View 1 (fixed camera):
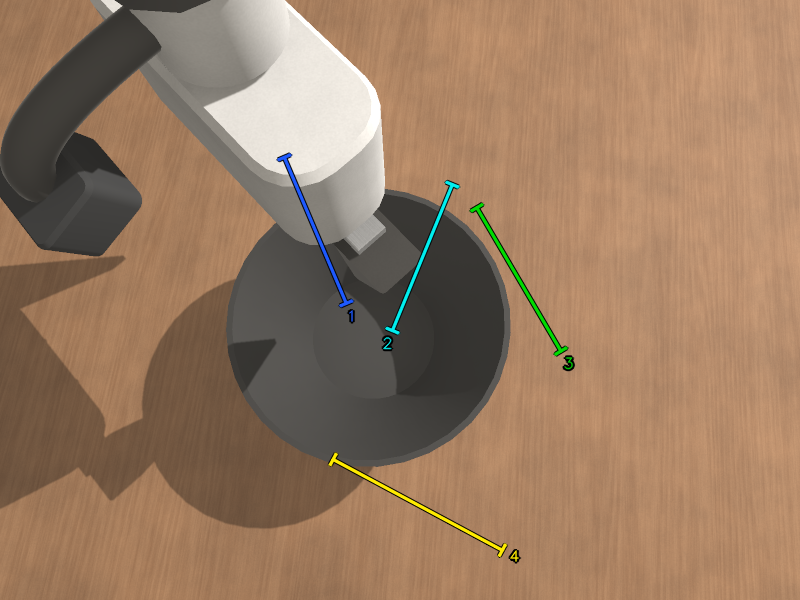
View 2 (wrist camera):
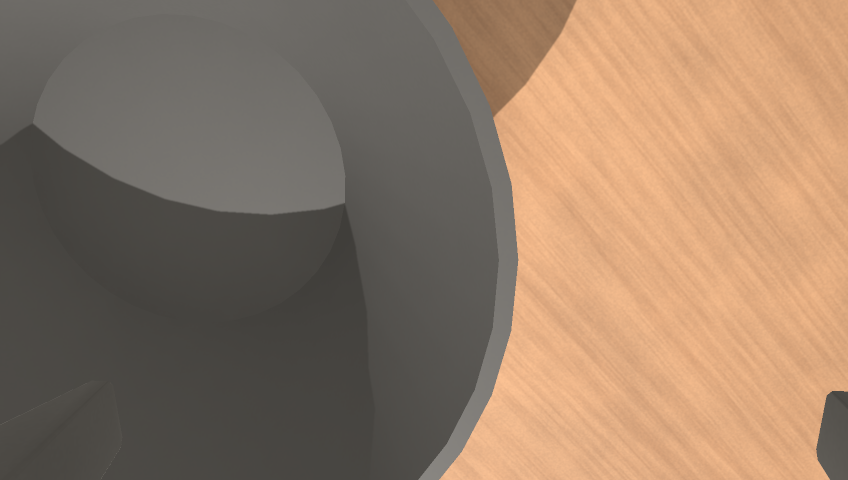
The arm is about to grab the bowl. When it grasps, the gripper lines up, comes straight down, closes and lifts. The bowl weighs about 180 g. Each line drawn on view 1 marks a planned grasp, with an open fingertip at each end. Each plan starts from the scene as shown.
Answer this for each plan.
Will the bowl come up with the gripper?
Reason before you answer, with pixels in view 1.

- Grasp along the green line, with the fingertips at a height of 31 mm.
Open fingertips: (476, 207) and (560, 351)
Way in: clear.
Between the pads: nothing. They close 12 mm to the side of it.
Answer: No.

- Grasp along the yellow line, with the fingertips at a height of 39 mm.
Open fingertips: (333, 459) and (502, 550)
Way in: a finger hits the bowl at (323, 460).
Answer: No.
